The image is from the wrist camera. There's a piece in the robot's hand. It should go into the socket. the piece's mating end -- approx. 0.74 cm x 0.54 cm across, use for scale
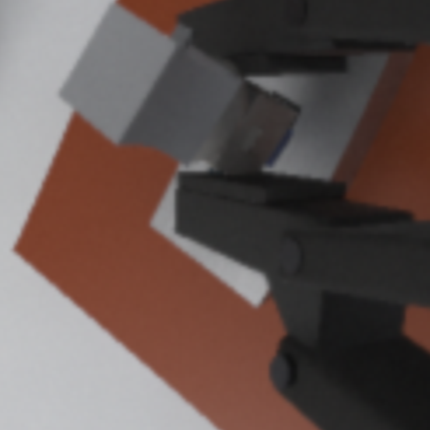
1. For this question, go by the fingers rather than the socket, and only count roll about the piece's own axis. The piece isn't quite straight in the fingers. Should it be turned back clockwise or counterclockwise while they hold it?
It should be turned back counterclockwise, 31 degrees.

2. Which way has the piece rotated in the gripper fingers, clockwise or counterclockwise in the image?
Clockwise

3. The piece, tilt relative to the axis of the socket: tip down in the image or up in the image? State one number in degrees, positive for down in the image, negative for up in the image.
15

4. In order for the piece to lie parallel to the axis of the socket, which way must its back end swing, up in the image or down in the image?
Down

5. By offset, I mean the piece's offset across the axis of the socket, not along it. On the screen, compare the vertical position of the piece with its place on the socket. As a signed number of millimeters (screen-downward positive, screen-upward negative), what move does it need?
-4.1 mm

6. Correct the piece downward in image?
No
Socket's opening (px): (277, 119)
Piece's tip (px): (276, 144)
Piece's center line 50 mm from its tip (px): (134, 79)
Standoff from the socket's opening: 6.7 mm
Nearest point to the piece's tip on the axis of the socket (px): (264, 122)
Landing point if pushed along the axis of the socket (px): (289, 140)
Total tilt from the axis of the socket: 15 deg
